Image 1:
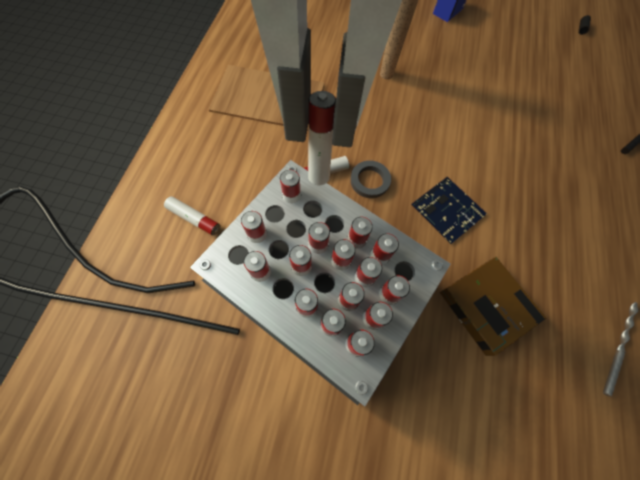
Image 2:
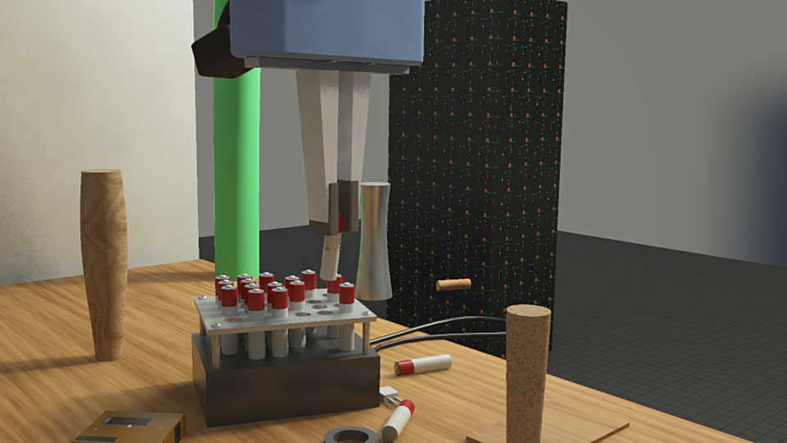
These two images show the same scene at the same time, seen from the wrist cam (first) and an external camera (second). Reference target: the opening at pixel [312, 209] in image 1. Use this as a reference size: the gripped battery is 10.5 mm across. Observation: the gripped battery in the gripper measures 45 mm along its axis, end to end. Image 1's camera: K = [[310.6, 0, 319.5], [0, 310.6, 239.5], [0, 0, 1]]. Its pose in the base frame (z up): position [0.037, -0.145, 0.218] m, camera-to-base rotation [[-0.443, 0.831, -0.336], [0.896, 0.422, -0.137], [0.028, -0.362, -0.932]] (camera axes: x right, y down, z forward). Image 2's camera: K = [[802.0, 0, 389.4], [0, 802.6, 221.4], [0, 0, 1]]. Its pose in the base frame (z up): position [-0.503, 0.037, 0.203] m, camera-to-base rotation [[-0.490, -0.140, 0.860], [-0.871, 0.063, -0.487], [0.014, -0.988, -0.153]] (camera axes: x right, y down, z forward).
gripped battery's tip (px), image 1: (318, 177)
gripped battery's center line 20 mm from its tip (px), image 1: (320, 147)
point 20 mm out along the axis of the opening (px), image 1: (313, 190)
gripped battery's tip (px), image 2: (328, 278)
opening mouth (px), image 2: (324, 312)
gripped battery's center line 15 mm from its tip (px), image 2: (330, 256)
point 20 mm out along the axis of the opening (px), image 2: (324, 283)
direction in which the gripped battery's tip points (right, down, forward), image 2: [-0.13, 0.96, 0.24]
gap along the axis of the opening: 24.4 mm
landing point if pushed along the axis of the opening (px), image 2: (327, 314)
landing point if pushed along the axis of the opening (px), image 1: (317, 201)
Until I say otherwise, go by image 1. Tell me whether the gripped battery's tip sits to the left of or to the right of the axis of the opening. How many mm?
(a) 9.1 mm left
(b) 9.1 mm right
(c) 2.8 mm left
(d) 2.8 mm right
d
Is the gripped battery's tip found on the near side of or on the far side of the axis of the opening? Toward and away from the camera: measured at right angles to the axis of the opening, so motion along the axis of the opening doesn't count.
far side
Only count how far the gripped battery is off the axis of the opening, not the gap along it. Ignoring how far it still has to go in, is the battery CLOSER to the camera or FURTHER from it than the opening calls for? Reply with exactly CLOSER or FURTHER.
FURTHER
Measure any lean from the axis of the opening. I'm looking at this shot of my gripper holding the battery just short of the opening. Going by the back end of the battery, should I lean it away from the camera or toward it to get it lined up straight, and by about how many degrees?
Toward the camera, 8°
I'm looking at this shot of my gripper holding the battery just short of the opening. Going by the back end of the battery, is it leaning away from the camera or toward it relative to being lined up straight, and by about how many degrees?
Away from the camera, 8°
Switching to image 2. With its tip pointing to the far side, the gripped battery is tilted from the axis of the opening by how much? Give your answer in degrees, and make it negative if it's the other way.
5
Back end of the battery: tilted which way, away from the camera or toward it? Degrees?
Toward the camera, 5°
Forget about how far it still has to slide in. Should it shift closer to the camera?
No
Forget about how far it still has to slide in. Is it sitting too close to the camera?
Yes
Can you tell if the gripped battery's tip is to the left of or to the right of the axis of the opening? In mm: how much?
2.1 mm right
